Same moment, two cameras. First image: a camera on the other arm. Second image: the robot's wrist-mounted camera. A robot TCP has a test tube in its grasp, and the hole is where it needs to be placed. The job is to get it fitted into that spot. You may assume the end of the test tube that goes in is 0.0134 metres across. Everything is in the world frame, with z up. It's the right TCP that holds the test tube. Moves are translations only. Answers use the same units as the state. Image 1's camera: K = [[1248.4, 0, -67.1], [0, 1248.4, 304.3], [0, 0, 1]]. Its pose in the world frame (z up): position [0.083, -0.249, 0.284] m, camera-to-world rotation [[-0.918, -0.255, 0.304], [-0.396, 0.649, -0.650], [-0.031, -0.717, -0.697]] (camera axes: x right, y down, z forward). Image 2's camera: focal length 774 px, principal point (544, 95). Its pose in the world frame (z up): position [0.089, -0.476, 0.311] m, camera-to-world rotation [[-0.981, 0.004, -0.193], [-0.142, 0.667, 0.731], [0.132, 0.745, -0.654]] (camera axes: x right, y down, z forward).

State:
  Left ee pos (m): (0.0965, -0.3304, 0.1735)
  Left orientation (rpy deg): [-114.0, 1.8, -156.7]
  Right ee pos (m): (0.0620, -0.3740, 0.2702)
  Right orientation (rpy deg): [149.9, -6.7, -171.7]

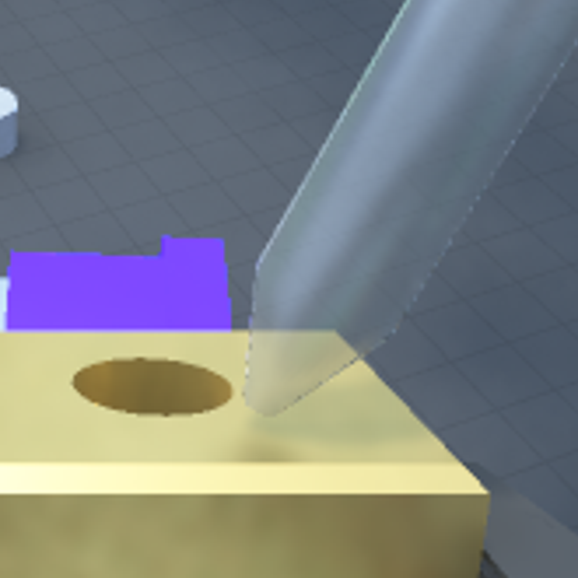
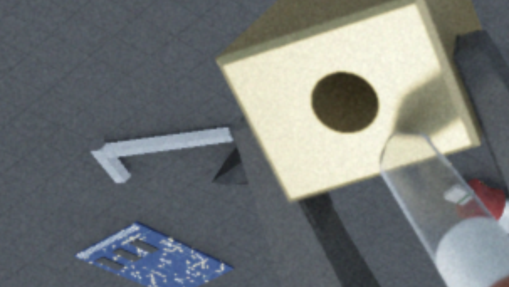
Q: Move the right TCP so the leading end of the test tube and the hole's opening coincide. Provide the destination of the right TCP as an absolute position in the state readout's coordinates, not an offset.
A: (0.0732, -0.3791, 0.2634)
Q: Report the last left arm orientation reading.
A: [-114.0, 1.8, -156.7]
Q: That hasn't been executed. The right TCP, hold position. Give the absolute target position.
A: (0.0620, -0.3740, 0.2702)
